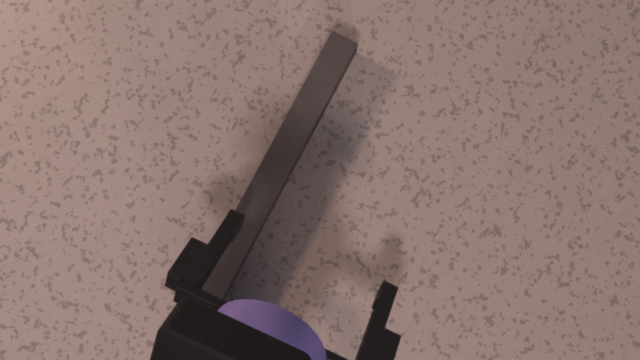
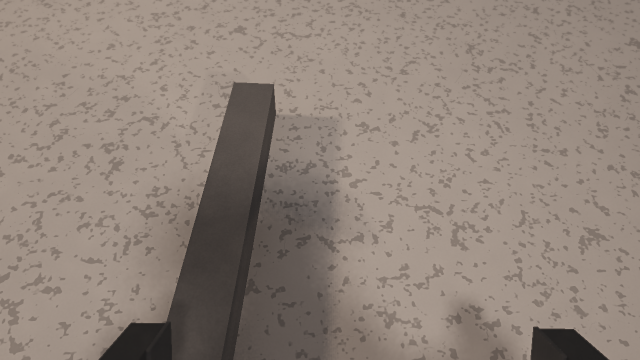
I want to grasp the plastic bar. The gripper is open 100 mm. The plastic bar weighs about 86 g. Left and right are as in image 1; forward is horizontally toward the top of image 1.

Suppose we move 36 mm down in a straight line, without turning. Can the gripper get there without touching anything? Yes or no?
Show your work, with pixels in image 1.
Path of the gripper's tip: (312, 252) to (312, 253)
Height above the table: 46 mm to 10 mm
After 22 mm, a finger hits the plastic bar at (244, 227).
Answer: No
